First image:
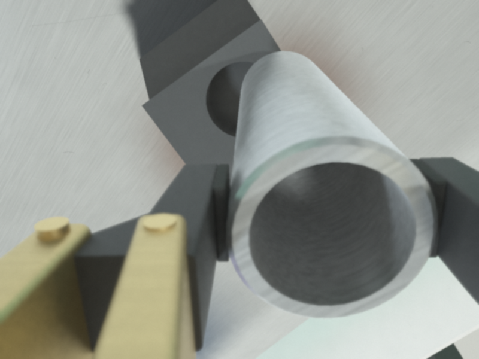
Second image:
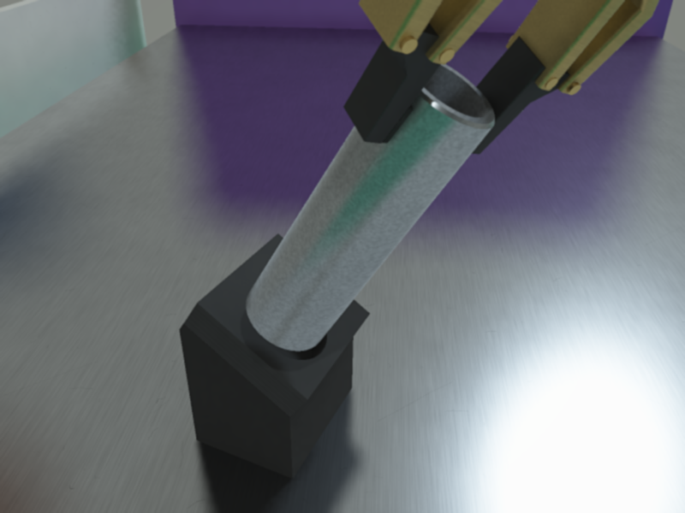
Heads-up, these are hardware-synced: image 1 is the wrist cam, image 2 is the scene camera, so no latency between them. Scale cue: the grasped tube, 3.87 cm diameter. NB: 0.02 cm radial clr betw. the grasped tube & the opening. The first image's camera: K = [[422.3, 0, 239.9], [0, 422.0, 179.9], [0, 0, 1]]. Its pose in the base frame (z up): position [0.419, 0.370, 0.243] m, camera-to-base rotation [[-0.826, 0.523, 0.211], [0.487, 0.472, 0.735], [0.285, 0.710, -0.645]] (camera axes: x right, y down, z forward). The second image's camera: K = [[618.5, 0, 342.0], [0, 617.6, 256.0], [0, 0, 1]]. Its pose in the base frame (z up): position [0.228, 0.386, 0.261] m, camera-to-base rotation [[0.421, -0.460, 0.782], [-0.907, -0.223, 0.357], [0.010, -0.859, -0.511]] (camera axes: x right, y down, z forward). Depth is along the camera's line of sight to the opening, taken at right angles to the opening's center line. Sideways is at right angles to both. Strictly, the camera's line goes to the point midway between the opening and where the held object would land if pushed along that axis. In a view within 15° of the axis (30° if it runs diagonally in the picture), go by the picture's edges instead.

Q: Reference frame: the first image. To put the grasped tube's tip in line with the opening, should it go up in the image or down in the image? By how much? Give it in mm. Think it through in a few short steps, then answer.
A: Tip at (283, 94), opening at (243, 100)
Gap along the axis ≈ 22.0 mm
Pushed straight in, it lands at (280, 88)
Its miss has a component of 12.4 px up in the image
Scale that way ≈ 1.97 px/mm
Offset = 12.4 / 1.97 = 6.3 mm
Answer: Down, 6.3 mm
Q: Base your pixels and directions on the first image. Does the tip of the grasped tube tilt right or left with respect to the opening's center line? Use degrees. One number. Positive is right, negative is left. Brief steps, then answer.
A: Tip at (283, 94)
50 mm back along its center line: (292, 124)
If it were straight, that would be at (292, 116)
The difference has a component of 0.5 px right
At about 2.87 px/mm, that's 0.5 / 2.87 = 0.2 mm
Its back end leans asin(0.2 / 50) = 0° that way
Answer: 0
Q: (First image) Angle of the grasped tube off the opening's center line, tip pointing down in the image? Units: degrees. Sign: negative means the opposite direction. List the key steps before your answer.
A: Tip at (283, 94)
50 mm back along its center line: (292, 124)
If it were straight, that would be at (292, 116)
The difference has a component of 8.6 px down in the image
At about 2.83 px/mm, that's 8.6 / 2.83 = 3.0 mm
Its back end leans asin(3.0 / 50) = 3° that way, so its tip points up in the image
Answer: -3
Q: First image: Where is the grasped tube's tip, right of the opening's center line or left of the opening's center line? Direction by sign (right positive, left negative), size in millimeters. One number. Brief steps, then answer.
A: Tip at (283, 94), opening at (243, 100)
Gap along the axis ≈ 22.0 mm
Pushed straight in, it lands at (280, 88)
Its miss has a component of 36.0 px right
Scale that way ≈ 1.96 px/mm
Offset = 36.0 / 1.96 = 18.4 mm
Answer: 18.4
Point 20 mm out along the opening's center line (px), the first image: (243, 107)
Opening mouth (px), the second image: (292, 325)
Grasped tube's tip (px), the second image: (286, 314)
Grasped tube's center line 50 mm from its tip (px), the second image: (338, 241)
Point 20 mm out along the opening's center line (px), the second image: (311, 303)
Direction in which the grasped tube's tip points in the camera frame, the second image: [-0.48, 0.65, 0.60]
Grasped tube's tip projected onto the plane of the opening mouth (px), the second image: (265, 339)
